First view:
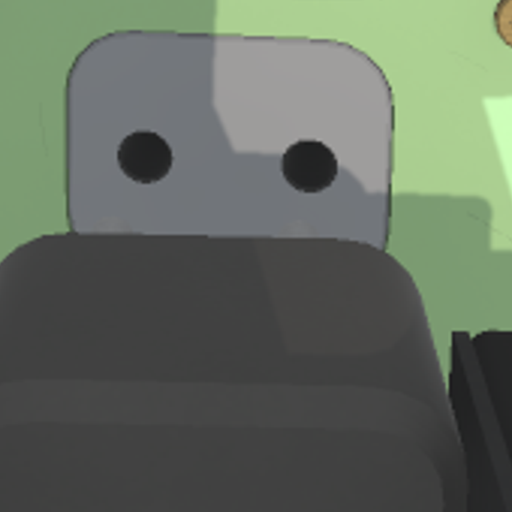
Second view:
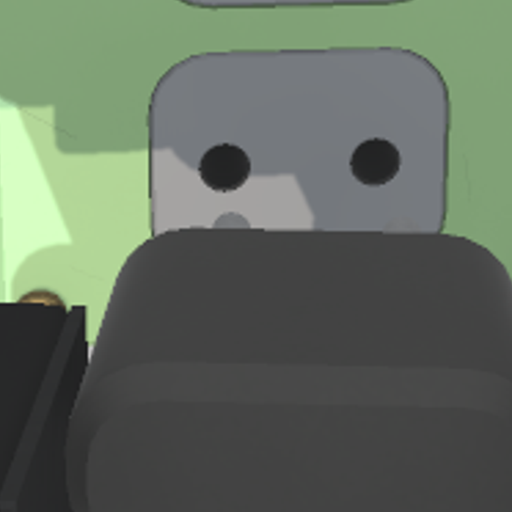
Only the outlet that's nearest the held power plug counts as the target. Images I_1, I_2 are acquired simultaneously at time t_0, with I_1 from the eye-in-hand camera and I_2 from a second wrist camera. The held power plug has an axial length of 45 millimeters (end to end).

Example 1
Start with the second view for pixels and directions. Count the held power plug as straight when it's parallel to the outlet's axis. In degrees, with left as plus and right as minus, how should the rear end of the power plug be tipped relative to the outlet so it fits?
-6°
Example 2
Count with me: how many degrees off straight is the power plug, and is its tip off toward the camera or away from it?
2 degrees, away from the camera.
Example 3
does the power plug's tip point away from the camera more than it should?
yes
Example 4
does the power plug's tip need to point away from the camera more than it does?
no
